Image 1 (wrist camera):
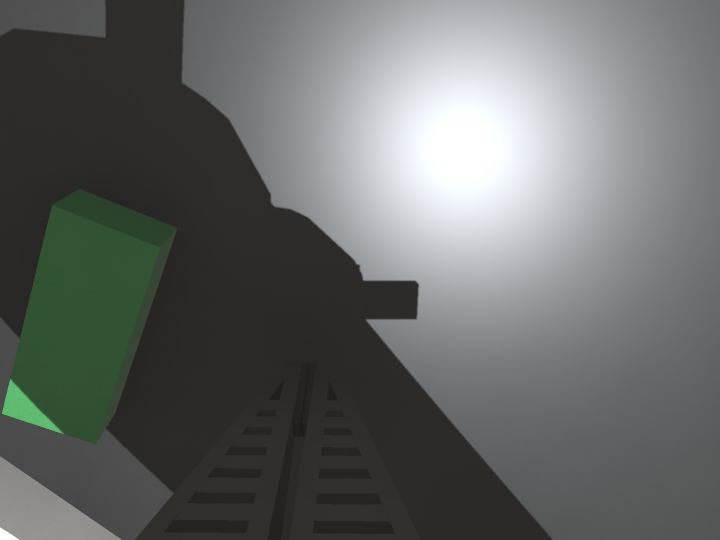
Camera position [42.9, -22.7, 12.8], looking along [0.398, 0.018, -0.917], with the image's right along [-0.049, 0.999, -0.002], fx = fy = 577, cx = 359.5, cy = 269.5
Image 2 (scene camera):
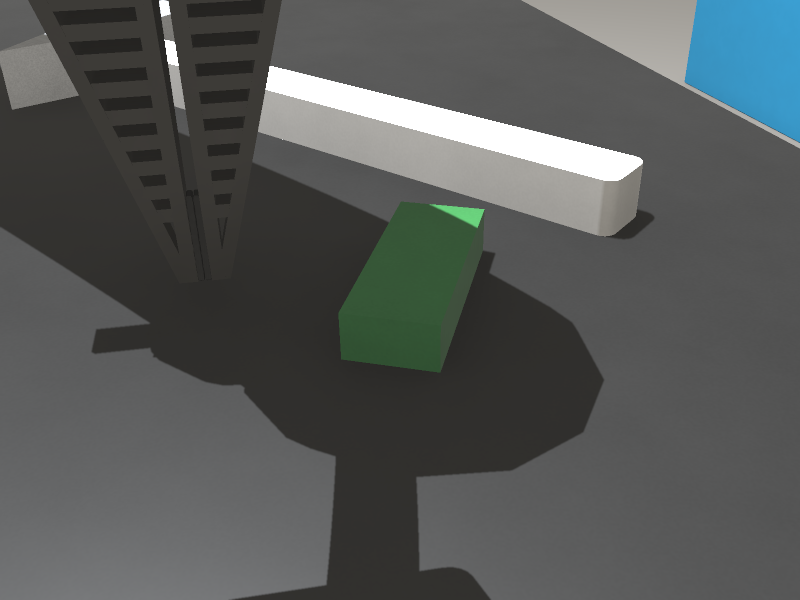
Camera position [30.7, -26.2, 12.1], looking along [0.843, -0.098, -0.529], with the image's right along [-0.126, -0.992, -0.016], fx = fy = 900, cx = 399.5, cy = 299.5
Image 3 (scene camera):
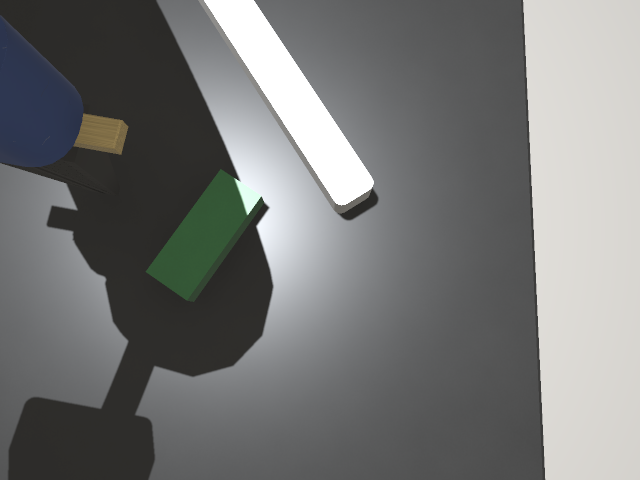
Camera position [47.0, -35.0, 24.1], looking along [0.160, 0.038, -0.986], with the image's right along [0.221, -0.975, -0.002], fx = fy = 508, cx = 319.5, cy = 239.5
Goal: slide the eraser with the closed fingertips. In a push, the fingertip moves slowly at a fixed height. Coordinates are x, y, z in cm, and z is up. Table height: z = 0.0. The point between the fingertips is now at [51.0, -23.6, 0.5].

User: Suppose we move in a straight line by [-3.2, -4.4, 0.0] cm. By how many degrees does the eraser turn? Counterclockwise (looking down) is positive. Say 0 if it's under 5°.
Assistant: 29
